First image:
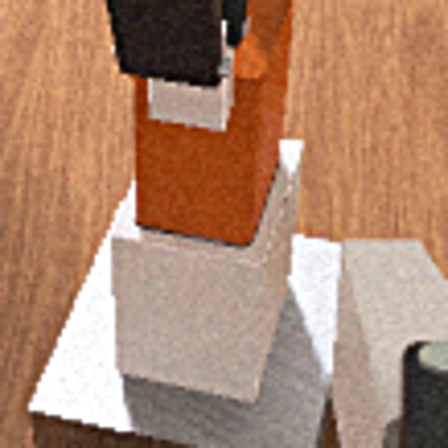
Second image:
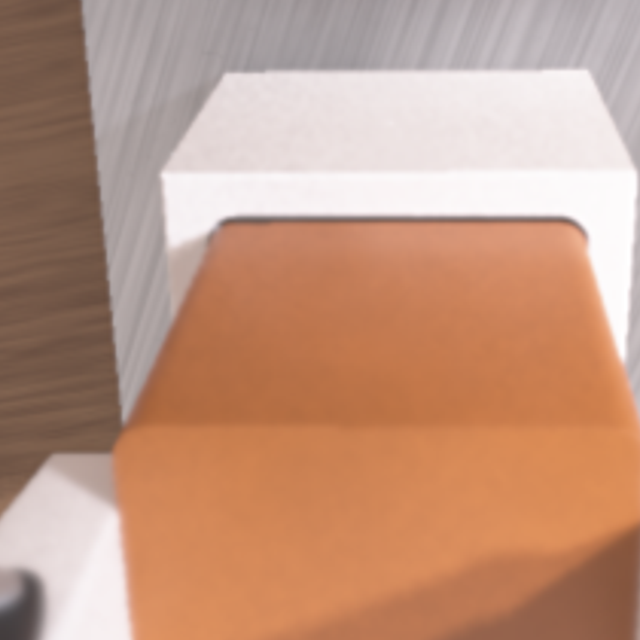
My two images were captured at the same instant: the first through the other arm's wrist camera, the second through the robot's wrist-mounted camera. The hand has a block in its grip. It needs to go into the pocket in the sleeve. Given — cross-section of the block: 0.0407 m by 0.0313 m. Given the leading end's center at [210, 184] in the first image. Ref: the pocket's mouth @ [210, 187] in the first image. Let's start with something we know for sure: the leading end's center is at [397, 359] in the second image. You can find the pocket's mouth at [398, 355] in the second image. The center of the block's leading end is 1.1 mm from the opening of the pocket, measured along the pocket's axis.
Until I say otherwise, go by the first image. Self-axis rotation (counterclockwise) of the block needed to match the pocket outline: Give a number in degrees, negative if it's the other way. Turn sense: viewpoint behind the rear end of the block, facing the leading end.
0
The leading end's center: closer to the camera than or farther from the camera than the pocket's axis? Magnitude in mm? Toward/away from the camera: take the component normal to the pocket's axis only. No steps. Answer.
0.0 mm
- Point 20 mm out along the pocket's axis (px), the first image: [212, 129]
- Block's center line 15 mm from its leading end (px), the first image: [212, 141]
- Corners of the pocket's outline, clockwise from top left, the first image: [173, 129], [284, 149], [251, 250], [130, 227]
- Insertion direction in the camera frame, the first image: [0.02, 0.71, 0.71]
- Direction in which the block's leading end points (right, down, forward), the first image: [0.02, 0.71, 0.71]
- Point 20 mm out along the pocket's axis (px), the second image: [393, 429]
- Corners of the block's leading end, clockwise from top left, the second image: [207, 223], [588, 222], [574, 485], [224, 483]
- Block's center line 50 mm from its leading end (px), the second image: [382, 590]
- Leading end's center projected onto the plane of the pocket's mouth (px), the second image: [397, 355]
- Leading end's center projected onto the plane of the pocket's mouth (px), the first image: [210, 187]
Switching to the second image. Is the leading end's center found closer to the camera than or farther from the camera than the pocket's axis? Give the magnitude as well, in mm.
Farther, 0.1 mm
